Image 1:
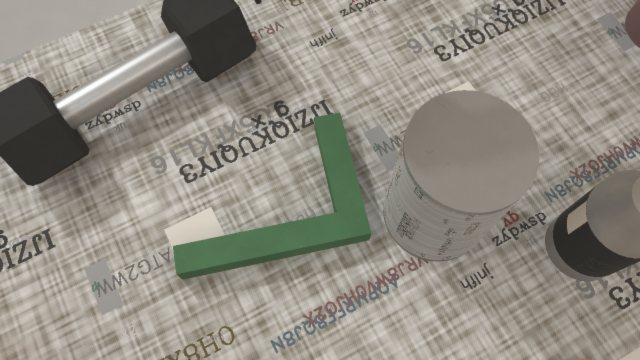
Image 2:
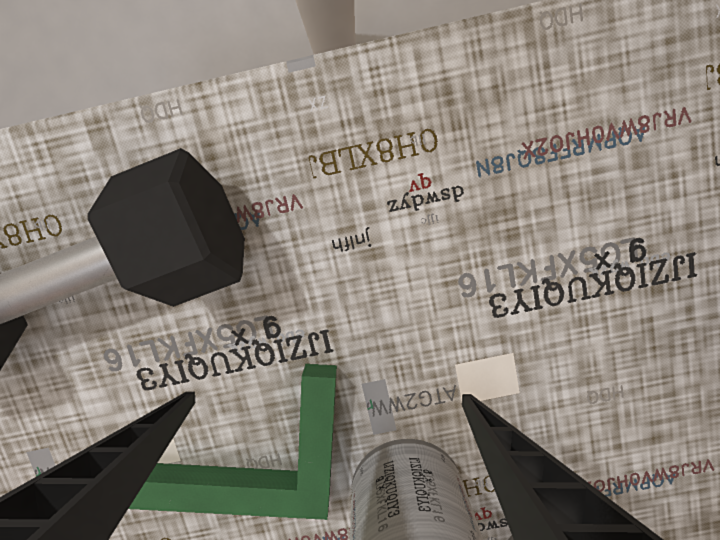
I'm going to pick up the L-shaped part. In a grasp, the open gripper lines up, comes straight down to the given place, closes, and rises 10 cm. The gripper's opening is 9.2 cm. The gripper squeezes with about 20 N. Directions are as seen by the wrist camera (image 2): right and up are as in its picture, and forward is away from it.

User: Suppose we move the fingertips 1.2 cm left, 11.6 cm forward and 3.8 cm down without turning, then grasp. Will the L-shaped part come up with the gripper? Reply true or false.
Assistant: true
